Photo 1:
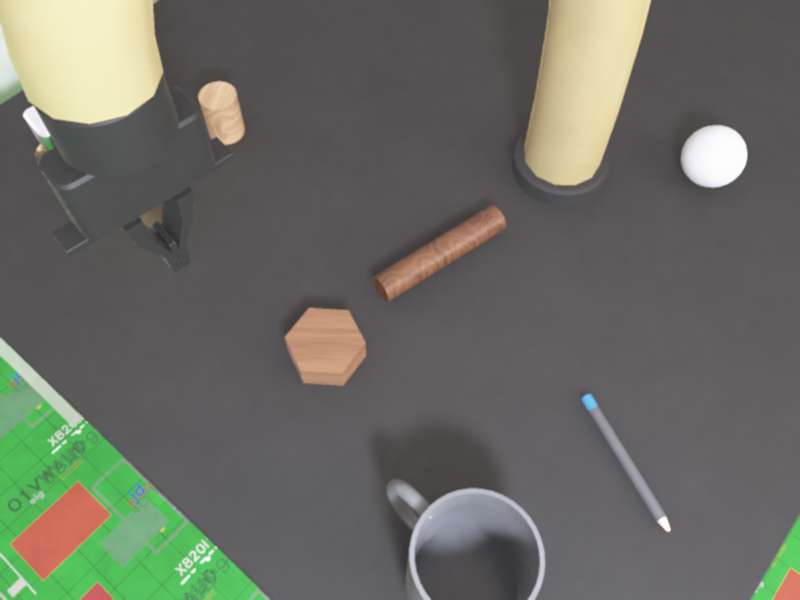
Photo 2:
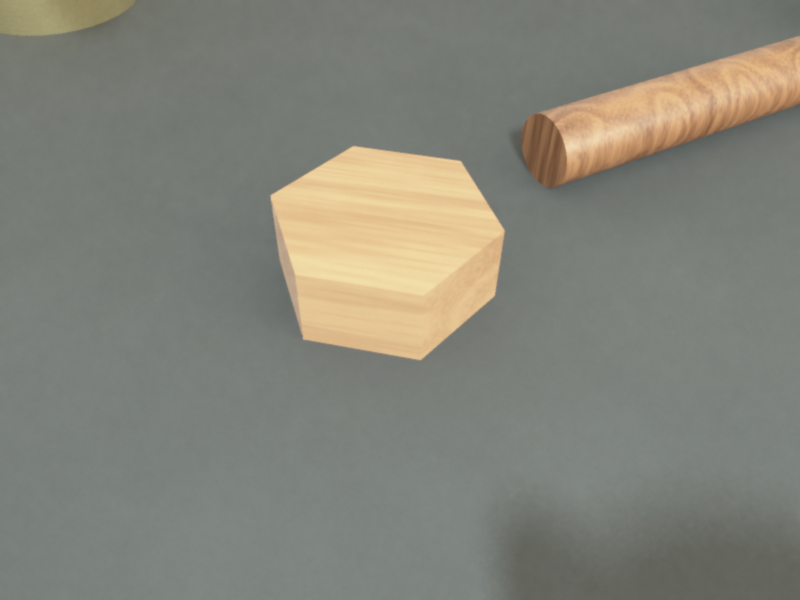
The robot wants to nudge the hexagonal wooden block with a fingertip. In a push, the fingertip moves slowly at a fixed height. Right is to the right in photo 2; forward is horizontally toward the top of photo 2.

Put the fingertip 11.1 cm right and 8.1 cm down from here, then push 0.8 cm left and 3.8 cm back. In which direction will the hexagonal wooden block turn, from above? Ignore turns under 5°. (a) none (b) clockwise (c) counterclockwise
a

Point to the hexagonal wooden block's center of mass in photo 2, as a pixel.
(384, 246)
